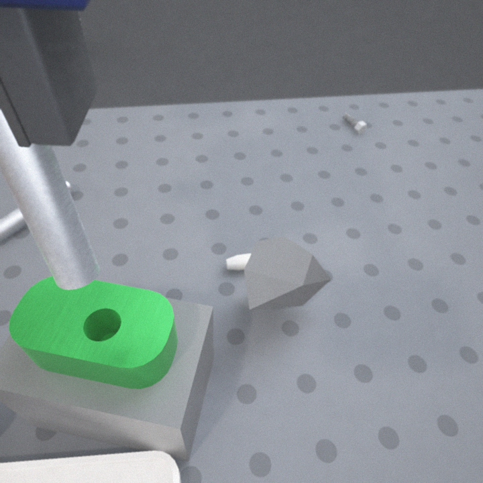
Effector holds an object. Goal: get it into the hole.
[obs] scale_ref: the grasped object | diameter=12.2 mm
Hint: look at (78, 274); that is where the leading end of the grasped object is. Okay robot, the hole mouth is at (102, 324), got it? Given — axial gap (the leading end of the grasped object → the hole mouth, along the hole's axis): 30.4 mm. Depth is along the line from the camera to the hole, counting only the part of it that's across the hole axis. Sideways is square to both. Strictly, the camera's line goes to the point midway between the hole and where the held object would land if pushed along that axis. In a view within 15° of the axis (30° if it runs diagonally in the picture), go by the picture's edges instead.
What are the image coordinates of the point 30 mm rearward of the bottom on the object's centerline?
(37, 182)
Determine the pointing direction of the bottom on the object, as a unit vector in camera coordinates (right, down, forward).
[0.07, 0.80, 0.60]
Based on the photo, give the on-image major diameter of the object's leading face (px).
46 px
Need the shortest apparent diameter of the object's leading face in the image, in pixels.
25 px
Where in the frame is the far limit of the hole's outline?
(95, 310)
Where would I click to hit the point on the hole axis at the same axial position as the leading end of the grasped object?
(78, 274)
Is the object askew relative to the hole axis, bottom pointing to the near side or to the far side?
Near side
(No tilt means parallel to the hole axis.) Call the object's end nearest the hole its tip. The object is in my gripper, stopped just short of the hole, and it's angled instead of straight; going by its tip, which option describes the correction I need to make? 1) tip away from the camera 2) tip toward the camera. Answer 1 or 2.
1
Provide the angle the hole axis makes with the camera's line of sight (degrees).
31.6°
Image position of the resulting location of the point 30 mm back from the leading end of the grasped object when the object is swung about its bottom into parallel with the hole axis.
(41, 199)
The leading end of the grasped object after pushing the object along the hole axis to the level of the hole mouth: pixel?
(102, 324)
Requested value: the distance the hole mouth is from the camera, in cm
14.5 cm
